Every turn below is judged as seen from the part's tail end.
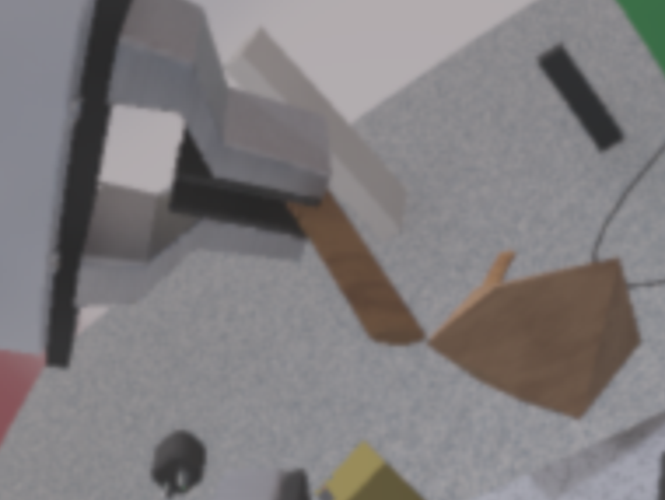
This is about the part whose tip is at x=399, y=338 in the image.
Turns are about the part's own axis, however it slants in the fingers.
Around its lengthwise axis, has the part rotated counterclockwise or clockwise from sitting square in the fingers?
counterclockwise
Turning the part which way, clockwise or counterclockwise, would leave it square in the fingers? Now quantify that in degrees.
11° clockwise
